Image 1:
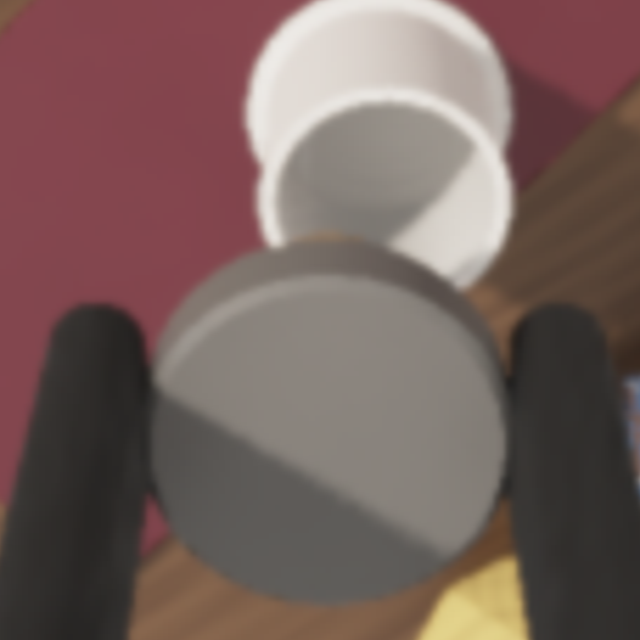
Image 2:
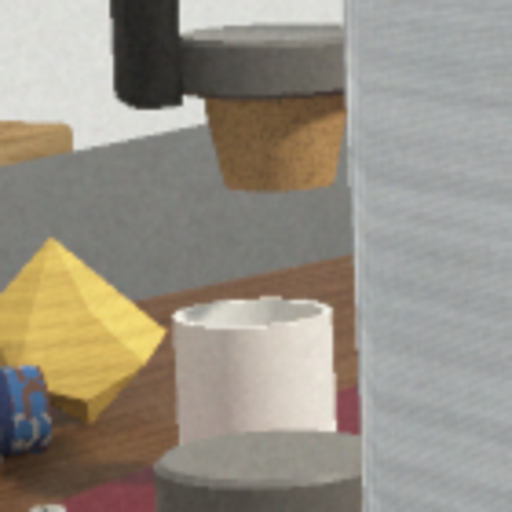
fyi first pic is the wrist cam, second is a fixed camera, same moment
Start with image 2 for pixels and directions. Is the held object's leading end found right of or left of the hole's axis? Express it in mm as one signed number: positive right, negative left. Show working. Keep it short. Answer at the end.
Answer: Leading end at (279, 183), hole at (252, 312)
Gap along the axis ≈ 20.9 mm
Pushed straight in, it lands at (284, 307)
Its miss has a component of 32.6 px right
Scale that way ≈ 6.04 px/mm
Offset = 32.6 / 6.04 = 5.4 mm
Answer: 5.4
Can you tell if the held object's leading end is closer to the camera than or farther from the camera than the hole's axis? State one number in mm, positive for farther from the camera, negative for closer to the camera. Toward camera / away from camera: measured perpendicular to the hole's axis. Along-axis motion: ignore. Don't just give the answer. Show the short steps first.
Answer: Image 2: leading end at (279, 183), hole at (252, 312)
Image 1: leading end at (327, 317), hole at (385, 203)
Let g be the gap along the axis, d the offset away from image 2's camera, and s the offset to the right in image 2
s ≈ 5.4 mm
In image 2 it looks 21.3 mm out along the axis: 0.98 g + 0.18 d = 21.3
In image 1 it looks 10.8 mm out along the axis: 0.41 g + 0.88 d - 0.23 s = 10.8
Solving: g = 21.0 mm, d = 3.9 mm
Answer: 3.9
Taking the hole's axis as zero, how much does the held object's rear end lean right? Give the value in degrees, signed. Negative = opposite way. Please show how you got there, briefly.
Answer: Leading end at (279, 183)
20 mm back along its center line: (274, 64)
If it were straight, that would be at (274, 64)
The difference has a component of 0.0 px right
At about 6.09 px/mm, that's 0.0 / 6.09 = 0.0 mm
Its rear end leans asin(0.0 / 20) = 0° that way
Answer: 0
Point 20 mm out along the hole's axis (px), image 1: (389, 288)
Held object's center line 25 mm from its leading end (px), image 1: (327, 449)
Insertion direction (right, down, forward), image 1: [0.00, -0.33, 0.94]
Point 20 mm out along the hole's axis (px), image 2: (247, 193)
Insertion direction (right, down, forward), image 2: [0.02, 0.98, 0.18]
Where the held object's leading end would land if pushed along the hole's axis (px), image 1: (327, 227)
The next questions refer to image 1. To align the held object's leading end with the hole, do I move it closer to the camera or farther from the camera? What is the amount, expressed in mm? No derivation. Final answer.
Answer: Closer, 2.6 mm
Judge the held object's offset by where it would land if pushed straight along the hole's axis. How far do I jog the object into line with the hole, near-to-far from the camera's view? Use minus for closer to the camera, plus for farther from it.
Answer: -2.6 mm
